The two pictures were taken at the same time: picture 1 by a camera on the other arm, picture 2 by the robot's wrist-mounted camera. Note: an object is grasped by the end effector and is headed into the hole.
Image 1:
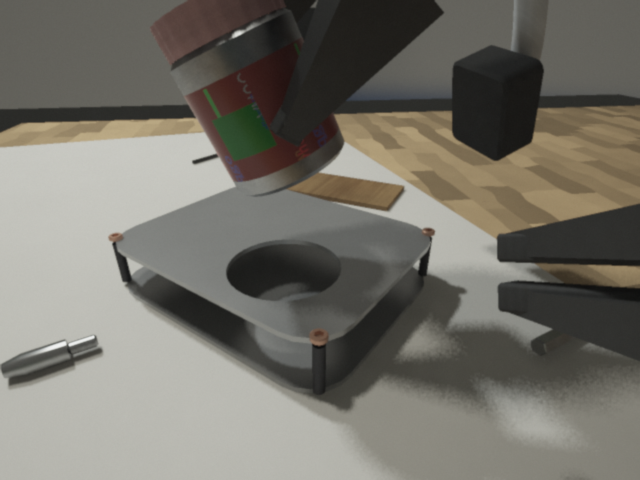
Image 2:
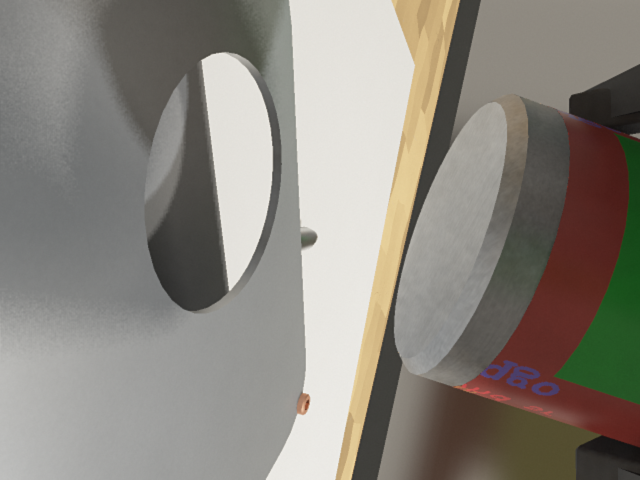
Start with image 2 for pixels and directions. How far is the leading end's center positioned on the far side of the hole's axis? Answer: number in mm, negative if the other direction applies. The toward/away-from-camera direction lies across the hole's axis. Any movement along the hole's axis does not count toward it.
-6.5
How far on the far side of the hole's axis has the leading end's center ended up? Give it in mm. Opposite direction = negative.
-6.5
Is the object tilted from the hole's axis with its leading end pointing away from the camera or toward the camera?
Toward
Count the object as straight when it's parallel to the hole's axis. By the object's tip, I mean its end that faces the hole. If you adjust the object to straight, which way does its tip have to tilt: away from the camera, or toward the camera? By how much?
Away from the camera, 22 degrees
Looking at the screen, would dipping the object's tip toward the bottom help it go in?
Yes
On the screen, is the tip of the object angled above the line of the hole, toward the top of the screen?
Yes
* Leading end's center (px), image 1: (292, 168)
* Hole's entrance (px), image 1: (284, 266)
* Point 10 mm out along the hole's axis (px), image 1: (283, 247)
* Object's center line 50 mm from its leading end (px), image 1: (232, 45)
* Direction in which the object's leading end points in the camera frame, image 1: [0.40, 0.80, 0.45]
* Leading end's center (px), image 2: (442, 230)
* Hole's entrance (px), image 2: (227, 187)
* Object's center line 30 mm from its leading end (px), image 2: (607, 286)
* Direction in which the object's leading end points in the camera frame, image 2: [-0.95, -0.32, -0.06]
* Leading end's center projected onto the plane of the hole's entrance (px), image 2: (208, 194)
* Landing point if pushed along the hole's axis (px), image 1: (295, 261)
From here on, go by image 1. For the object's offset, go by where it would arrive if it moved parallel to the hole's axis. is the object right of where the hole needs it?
yes
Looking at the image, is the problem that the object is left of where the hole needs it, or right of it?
It's right of it.
